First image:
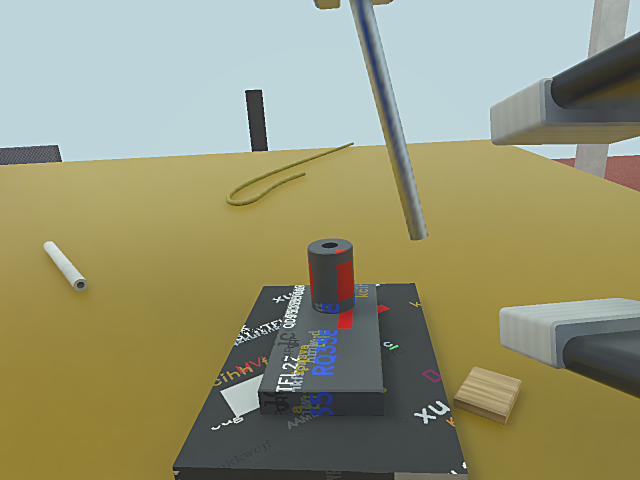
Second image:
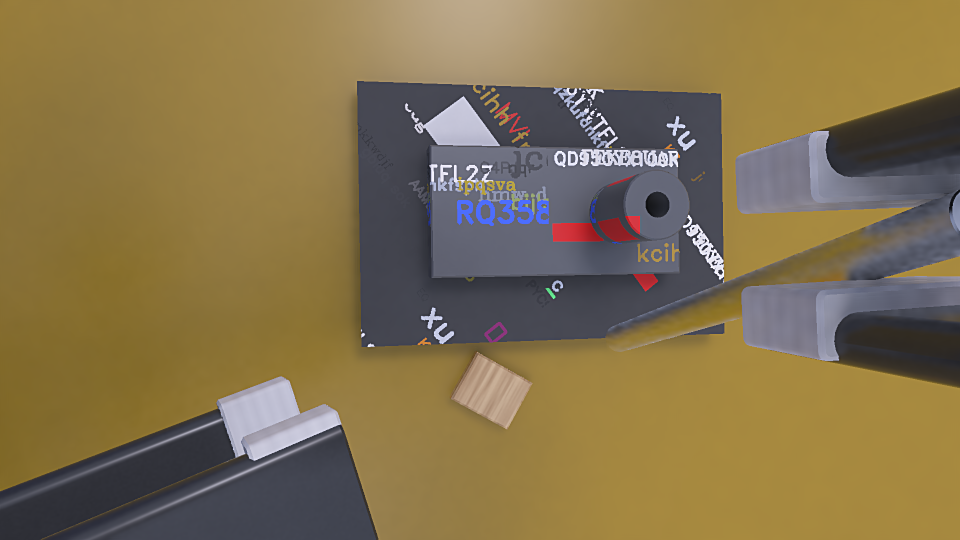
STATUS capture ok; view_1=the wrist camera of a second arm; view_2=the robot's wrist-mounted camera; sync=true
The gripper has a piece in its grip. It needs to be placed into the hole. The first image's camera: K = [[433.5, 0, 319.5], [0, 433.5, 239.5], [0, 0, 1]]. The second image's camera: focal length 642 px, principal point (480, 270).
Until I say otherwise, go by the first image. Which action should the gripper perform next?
Swing the piece's rear end 13.5 degrees to the right, pivoting on its tip. Shift the piece 33.7 mm to the left and 13.8 mm away from the viewer. Then push it straight in.
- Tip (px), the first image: (419, 236)
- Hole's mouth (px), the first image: (329, 245)
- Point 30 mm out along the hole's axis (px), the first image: (325, 171)
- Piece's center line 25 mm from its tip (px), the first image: (402, 169)
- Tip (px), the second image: (618, 338)
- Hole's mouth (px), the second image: (657, 204)
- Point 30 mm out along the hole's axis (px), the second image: (720, 190)
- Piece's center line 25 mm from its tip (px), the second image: (664, 323)
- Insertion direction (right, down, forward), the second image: [-0.17, 0.00, 0.98]
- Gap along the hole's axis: 7.2 mm
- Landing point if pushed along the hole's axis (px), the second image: (607, 335)
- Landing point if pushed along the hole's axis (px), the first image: (419, 255)

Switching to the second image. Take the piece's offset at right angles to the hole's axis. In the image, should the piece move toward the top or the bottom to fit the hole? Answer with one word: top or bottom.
top

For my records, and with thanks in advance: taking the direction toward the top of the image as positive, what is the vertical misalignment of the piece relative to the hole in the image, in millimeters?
-33.8 mm
